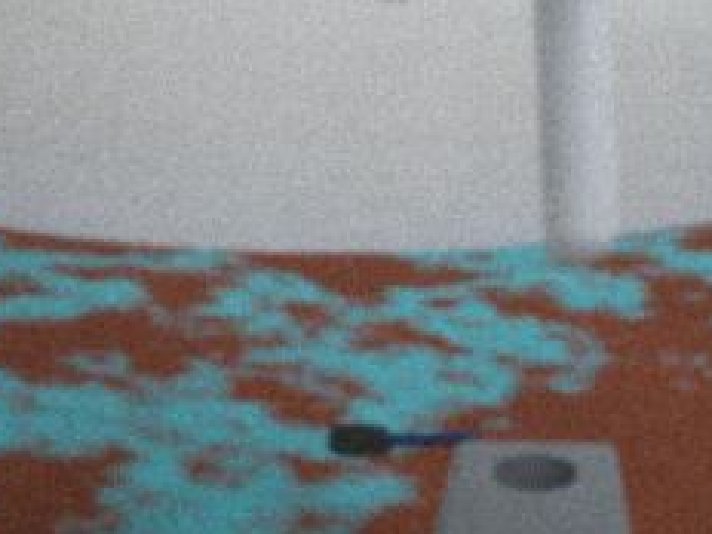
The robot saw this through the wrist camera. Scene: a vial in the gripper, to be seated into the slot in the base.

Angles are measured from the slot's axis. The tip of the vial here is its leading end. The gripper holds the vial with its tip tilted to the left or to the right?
The tip is tilted to the right.

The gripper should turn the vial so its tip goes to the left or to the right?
So the tip goes to the left.

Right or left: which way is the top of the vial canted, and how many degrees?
Left, 4 degrees

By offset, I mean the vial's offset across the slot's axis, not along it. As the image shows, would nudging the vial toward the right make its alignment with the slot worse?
Yes

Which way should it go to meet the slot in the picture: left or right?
Left

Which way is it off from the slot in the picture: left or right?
Right
